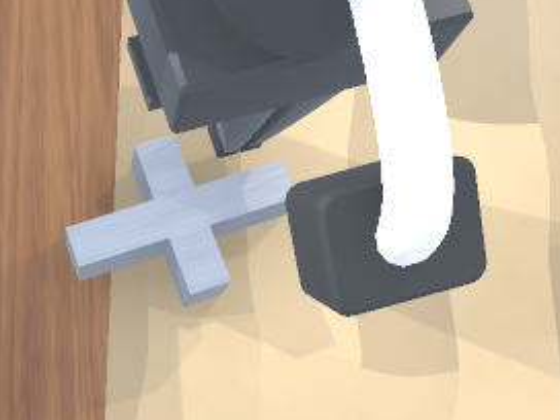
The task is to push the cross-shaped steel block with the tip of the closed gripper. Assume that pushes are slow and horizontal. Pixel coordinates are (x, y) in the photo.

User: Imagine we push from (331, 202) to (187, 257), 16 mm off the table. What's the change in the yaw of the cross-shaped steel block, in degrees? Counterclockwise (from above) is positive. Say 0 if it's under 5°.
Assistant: -21
